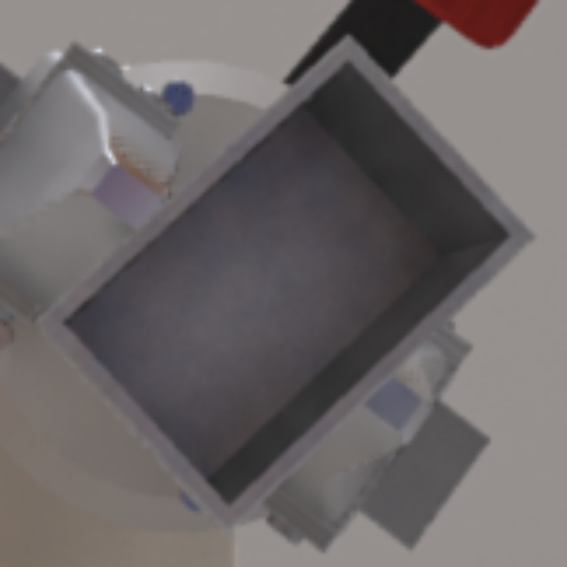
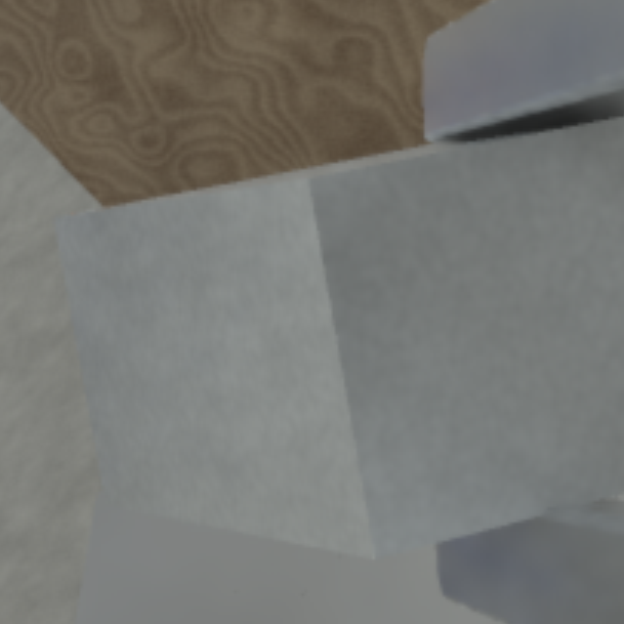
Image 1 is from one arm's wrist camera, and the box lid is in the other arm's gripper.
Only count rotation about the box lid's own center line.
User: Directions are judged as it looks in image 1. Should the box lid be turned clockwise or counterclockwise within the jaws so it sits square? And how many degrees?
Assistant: counterclockwise, 10.3 deg

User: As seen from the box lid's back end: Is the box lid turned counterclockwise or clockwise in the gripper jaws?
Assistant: counterclockwise

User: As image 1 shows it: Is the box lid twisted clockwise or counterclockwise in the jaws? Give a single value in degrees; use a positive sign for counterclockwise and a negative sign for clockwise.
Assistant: -10.3

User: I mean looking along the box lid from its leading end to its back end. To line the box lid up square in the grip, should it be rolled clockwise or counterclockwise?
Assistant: counterclockwise
